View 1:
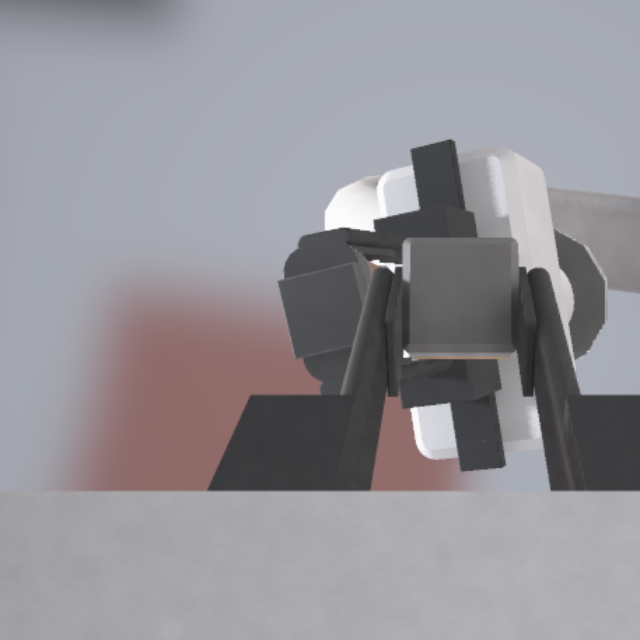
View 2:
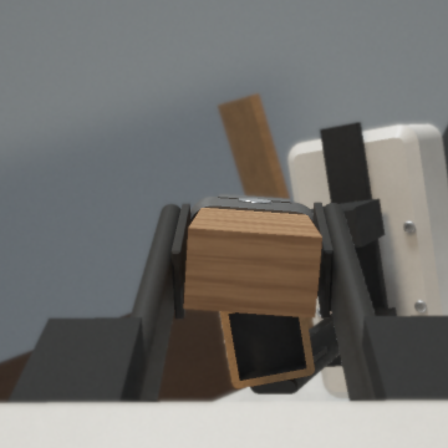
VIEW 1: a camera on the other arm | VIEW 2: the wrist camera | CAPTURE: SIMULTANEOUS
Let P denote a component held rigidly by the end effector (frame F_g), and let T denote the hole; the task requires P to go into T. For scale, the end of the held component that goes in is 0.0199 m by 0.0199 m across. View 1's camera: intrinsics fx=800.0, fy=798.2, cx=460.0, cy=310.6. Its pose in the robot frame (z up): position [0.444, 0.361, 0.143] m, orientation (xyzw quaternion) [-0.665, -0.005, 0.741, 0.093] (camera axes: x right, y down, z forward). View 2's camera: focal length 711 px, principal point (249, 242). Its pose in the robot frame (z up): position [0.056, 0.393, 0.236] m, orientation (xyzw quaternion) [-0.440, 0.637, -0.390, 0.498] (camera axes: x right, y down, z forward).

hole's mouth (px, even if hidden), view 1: (460, 307)
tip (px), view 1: (323, 310)
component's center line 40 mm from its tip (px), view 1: (355, 313)
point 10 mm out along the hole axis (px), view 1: (460, 312)
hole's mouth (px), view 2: (267, 341)
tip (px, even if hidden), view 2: (252, 230)
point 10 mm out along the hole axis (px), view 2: (271, 349)
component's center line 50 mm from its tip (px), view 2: (252, 262)
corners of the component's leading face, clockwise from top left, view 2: (221, 195), (287, 200), (282, 265), (217, 260)
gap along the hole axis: 2.6 mm
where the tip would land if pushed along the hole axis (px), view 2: (251, 229)
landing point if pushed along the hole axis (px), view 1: (322, 309)
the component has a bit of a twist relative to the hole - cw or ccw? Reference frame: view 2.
cw
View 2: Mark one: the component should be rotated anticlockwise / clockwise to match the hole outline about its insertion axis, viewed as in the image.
anticlockwise
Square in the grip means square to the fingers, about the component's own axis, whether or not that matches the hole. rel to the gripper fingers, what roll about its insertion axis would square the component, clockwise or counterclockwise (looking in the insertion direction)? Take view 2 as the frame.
counterclockwise
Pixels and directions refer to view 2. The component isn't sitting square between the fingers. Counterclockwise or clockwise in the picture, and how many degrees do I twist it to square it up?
Counterclockwise, 4°
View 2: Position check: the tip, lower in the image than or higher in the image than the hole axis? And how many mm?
higher, 32.9 mm
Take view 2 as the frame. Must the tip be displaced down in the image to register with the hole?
yes
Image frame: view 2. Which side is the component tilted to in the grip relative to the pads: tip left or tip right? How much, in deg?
0 deg
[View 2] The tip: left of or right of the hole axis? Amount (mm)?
left, 4.9 mm
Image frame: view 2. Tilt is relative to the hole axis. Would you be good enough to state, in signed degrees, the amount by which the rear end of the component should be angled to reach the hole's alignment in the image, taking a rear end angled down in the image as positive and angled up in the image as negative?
-4°
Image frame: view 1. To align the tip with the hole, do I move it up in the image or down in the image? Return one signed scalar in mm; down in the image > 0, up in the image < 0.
-0.5
